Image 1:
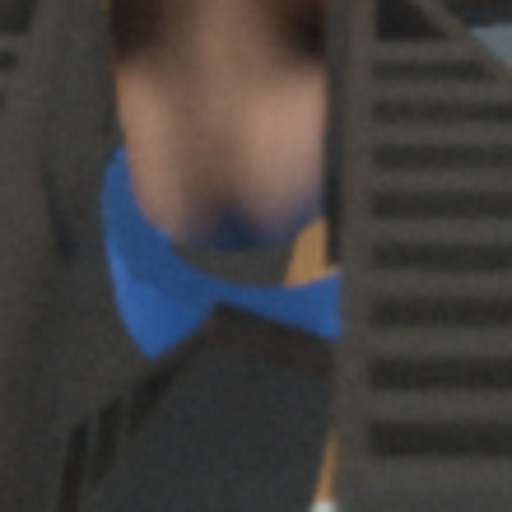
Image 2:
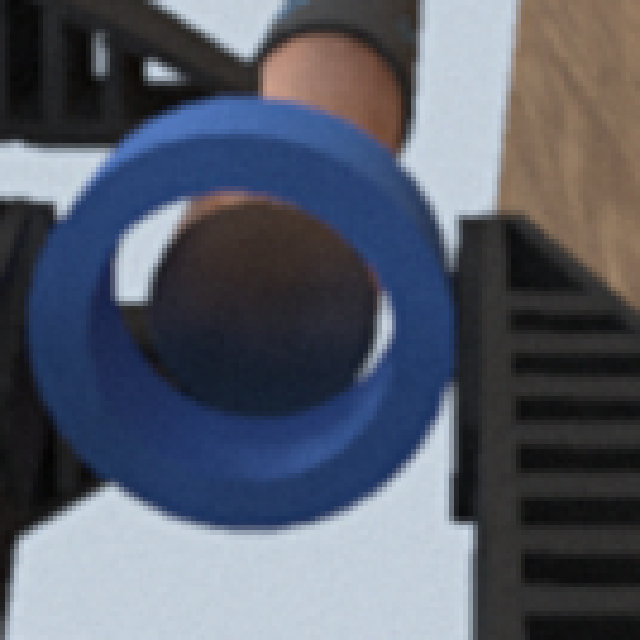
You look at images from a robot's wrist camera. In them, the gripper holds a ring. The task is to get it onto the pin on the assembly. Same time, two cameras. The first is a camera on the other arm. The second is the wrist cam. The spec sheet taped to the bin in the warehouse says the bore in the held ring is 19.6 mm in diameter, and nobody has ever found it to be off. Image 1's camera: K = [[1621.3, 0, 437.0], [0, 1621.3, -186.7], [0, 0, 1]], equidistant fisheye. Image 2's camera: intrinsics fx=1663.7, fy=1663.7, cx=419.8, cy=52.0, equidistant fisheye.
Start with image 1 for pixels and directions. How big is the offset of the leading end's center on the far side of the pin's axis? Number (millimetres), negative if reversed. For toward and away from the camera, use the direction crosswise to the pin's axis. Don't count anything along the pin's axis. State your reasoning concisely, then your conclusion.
Image 1: leading end at (269, 193), pin at (235, 172)
Image 2: leading end at (255, 288), pin at (262, 314)
Let g be the gap along the axis, d the offset away from image 1's camera, and s the offset to the right in image 1
s ≈ 2.6 mm
In image 1 it looks 1.9 mm out along the axis: 0.67 g - 0.74 d + 0.01 s = 1.9
In image 2 it looks -0.9 mm across the axis (right is positive): 0.99 d - 0.16 s = -0.9
Solving: g = 2.3 mm, d = -0.5 mm
Answer: -0.5
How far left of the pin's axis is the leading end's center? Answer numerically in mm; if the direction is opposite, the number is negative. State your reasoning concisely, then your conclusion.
Leading end at (269, 193), pin at (235, 172)
Gap along the axis ≈ 2.2 mm
Pushed straight on, it lands at (268, 175)
Its miss has a component of 32.7 px right
Scale that way ≈ 12.43 px/mm
Offset = 32.7 / 12.43 = 2.6 mm
Answer: -2.6
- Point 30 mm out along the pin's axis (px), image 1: (255, 384)
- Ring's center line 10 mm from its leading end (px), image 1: (274, 270)
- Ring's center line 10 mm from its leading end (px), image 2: (238, 340)
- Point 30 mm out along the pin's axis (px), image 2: (205, 502)
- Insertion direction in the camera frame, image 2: [0.01, -0.19, 0.98]
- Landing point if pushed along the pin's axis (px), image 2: (259, 278)
